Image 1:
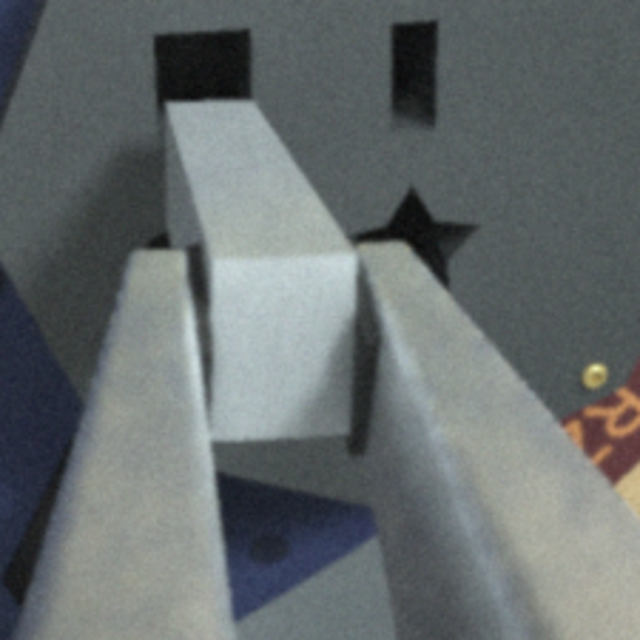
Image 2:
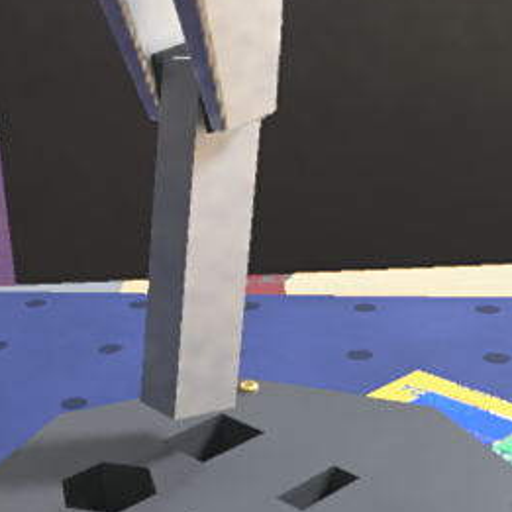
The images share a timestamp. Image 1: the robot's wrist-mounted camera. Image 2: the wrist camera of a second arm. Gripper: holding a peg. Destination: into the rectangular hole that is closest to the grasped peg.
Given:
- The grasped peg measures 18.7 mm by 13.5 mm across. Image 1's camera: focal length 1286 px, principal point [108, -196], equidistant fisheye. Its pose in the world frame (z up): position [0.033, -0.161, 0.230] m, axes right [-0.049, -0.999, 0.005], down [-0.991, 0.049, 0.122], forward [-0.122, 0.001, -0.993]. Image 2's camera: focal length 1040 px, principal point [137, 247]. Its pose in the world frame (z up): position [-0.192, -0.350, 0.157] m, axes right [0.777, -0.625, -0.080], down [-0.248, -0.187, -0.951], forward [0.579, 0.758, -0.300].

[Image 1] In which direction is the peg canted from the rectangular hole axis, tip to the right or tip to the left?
Left
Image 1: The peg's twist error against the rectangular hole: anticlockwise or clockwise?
The twist error is clockwise.
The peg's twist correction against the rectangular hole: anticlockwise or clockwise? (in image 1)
The twist correction is anticlockwise.
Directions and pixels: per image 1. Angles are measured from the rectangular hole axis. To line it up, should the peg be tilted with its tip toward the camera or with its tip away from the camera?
Tilt it 9.7° with its tip toward the camera.
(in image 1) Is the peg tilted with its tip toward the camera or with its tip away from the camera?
It's tilted 9.7° with its tip away from the camera.
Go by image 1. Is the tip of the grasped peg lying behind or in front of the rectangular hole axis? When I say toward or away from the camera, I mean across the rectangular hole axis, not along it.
Behind
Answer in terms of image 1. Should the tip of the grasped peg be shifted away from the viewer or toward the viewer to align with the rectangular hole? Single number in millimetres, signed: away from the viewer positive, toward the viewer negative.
-7.0
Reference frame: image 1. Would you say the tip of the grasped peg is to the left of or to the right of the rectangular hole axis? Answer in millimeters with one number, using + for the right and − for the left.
-1.5
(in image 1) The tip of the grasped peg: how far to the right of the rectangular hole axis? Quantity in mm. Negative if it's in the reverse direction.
-1.5
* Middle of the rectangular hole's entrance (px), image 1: [204, 92]
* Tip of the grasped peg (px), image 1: [209, 160]
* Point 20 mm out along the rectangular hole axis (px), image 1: [214, 138]
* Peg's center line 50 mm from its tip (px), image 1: [244, 252]
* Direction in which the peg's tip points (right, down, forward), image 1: [-0.01, 0.05, 1.00]
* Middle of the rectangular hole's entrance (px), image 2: [212, 436]
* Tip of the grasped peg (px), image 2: [187, 404]
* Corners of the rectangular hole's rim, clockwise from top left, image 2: [160, 441], [221, 412], [264, 432], [202, 463]
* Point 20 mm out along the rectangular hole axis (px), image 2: [208, 363]
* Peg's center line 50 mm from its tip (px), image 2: [203, 200]
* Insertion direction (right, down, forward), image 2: [0.08, 0.95, 0.30]
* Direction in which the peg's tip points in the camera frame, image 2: [-0.06, 0.98, 0.20]
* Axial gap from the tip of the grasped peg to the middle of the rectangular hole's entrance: 11.5 mm
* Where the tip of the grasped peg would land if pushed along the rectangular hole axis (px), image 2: [190, 446]
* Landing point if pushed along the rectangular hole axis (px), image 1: [203, 133]
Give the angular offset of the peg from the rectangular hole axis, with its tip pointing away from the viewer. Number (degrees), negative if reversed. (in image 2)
-6.0
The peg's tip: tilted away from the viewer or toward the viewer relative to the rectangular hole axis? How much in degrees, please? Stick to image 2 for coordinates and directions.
Toward, 6.0°
